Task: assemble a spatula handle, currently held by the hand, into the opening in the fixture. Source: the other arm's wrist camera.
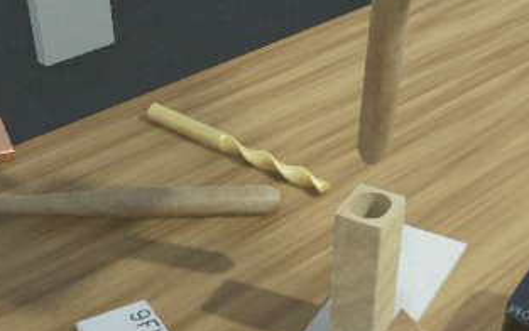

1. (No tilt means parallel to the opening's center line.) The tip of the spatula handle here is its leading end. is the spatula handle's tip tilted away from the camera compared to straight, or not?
yes
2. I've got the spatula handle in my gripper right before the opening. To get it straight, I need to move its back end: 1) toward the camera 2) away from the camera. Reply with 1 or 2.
2
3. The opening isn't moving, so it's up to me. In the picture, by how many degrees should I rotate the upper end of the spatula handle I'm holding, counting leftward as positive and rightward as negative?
2°
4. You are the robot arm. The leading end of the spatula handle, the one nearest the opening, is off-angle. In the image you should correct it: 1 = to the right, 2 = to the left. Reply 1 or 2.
1
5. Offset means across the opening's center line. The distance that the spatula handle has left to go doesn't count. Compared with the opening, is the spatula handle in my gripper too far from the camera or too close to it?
It's too far from the camera.
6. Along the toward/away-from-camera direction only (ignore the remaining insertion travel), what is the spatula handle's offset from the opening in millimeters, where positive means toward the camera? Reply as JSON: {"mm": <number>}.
{"mm": -14.5}
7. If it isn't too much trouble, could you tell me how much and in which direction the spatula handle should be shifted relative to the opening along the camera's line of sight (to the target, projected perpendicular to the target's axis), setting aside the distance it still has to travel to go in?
14.5 mm toward the camera
